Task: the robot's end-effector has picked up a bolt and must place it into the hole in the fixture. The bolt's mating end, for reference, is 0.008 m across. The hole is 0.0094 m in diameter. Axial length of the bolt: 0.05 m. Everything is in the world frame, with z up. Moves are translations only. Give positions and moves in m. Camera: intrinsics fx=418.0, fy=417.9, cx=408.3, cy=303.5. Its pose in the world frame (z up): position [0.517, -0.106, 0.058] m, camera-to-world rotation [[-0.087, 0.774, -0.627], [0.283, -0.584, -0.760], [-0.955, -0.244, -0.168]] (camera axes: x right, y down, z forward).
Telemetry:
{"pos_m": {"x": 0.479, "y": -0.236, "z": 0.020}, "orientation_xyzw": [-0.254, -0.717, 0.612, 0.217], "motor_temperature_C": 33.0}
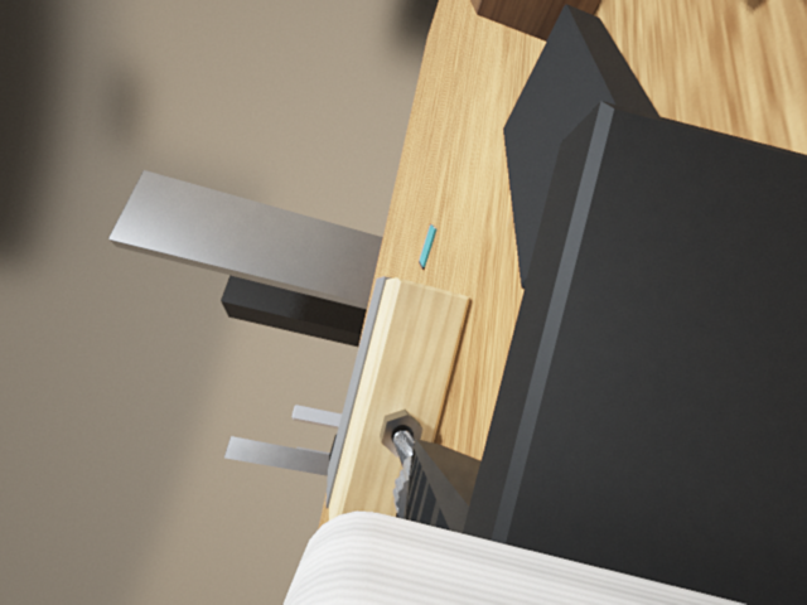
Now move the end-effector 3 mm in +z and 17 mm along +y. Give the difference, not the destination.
{"x": 0.000, "y": 0.017, "z": 0.003}
